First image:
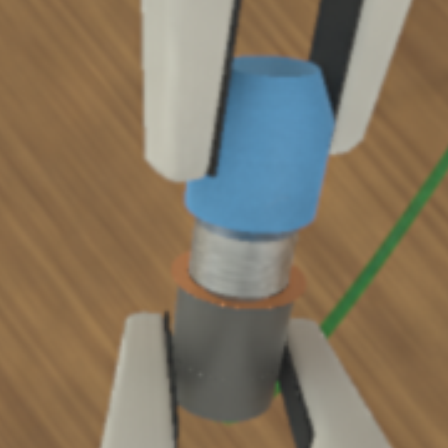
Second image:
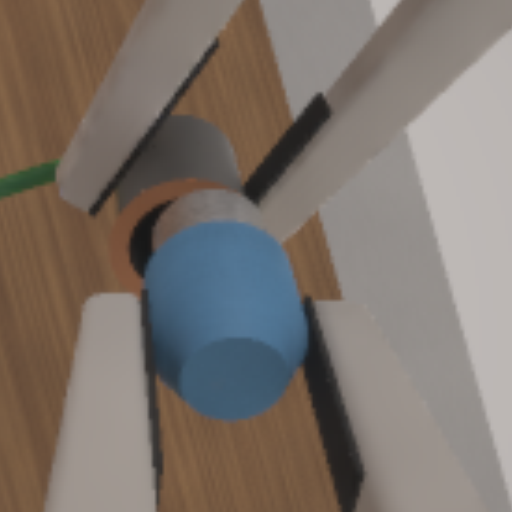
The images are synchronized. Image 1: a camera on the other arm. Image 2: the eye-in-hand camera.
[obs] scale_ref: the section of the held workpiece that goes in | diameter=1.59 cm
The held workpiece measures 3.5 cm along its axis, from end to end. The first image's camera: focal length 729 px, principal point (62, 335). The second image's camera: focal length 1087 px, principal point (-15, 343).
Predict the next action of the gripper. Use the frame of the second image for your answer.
Move the held workpiece 3 mm left and 2 mm to the far side. Then guide it straight in.
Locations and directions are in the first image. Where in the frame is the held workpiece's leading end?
(236, 285)
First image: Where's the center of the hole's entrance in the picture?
(237, 274)
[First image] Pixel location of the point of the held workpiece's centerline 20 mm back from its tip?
(255, 167)
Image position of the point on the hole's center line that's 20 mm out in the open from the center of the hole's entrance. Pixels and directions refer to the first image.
(256, 159)
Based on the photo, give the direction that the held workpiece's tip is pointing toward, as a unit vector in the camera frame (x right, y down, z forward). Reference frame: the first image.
[-0.01, 0.84, 0.54]
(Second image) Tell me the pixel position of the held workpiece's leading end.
(207, 229)
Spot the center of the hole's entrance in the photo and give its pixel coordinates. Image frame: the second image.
(185, 247)
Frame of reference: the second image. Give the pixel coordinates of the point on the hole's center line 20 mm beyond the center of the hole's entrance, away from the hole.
(196, 327)
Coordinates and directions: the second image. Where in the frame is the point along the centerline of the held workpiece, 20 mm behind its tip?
(221, 309)
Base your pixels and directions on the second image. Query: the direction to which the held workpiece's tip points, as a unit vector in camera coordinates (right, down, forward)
[0.07, -0.60, 0.80]
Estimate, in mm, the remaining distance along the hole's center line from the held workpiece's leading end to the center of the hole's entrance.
0 mm
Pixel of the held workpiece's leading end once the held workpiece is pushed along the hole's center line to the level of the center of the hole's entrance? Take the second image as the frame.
(207, 229)
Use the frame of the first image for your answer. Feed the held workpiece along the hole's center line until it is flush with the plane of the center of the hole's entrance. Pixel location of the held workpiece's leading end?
(236, 286)
